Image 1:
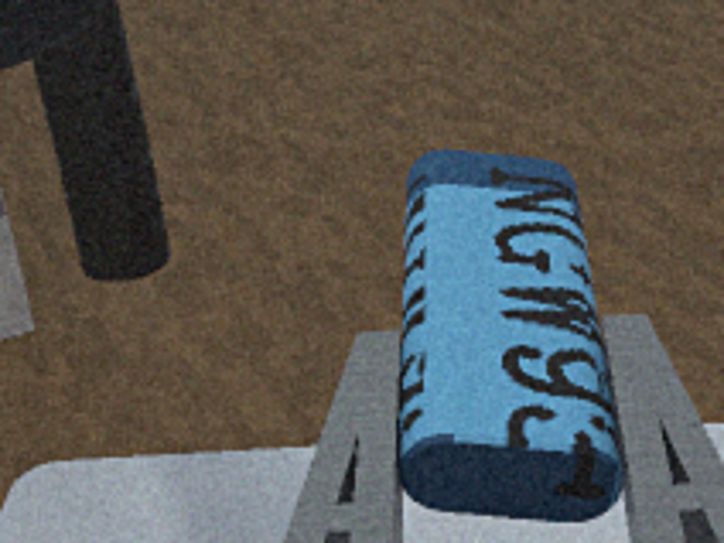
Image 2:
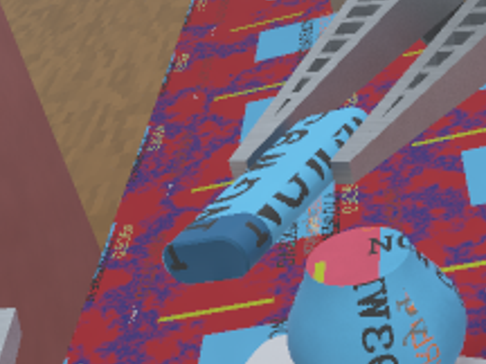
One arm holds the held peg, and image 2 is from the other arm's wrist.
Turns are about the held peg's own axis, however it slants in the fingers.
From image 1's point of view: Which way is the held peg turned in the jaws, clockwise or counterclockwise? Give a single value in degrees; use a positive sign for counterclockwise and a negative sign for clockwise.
-11
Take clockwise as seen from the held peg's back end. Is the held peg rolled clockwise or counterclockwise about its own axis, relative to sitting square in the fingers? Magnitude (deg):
Clockwise, 11 degrees
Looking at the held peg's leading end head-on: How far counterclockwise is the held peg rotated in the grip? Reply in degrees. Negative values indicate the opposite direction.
11
